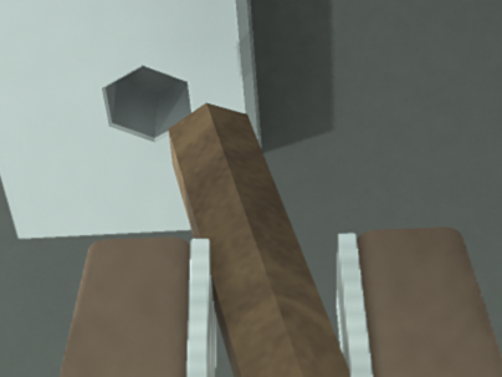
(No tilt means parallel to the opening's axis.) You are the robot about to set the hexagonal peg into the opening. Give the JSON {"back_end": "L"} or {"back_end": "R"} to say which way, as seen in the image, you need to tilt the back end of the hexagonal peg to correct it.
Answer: {"back_end": "L"}
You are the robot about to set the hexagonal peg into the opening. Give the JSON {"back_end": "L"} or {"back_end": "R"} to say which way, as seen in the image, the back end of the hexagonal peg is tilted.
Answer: {"back_end": "R"}
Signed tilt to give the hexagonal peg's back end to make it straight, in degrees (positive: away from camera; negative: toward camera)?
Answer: +5°
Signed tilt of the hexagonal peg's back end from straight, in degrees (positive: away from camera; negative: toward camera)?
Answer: -5°
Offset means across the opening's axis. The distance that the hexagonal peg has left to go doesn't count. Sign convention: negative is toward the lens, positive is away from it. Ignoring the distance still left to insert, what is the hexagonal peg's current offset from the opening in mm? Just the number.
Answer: -3.5
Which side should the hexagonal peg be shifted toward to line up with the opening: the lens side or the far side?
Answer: the far side
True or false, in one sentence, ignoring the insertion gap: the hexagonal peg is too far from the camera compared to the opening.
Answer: False, it is not too far from the camera.
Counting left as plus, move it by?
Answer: 6.8 mm
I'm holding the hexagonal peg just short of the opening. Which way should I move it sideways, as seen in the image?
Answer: Left.
